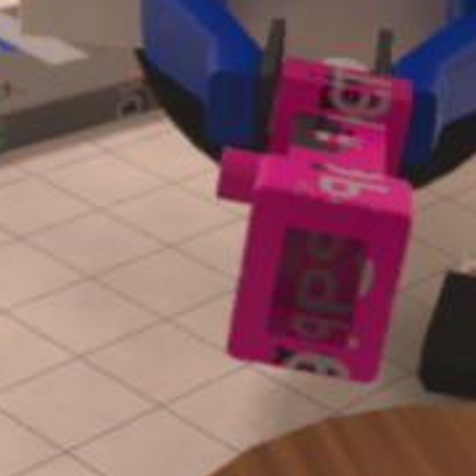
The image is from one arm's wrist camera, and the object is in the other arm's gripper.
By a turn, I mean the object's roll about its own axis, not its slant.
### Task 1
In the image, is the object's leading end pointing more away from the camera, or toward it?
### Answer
toward
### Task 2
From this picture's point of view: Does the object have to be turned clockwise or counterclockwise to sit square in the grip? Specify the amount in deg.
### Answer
6° counterclockwise
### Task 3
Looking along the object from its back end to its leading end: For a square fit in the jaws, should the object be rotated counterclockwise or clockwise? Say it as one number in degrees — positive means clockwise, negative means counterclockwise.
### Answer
6
